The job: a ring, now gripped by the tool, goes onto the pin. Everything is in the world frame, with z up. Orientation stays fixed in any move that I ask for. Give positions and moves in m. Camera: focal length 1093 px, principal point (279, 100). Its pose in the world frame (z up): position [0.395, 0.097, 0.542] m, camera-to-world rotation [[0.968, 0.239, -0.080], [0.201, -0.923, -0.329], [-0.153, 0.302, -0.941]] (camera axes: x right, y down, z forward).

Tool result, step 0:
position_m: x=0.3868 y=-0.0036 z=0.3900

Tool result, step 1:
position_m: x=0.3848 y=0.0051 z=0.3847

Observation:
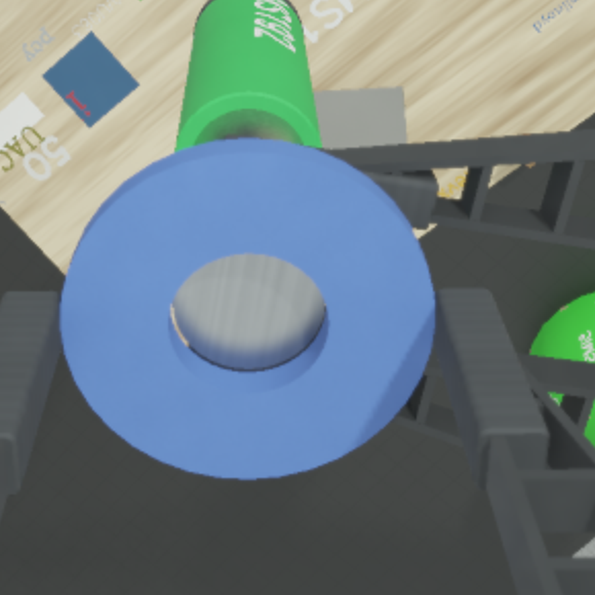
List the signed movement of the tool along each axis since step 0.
x=-0.0020 y=0.0087 z=-0.0053
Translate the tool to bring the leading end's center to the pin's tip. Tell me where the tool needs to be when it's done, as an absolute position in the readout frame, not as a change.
x=0.3847 y=0.0051 z=0.3840
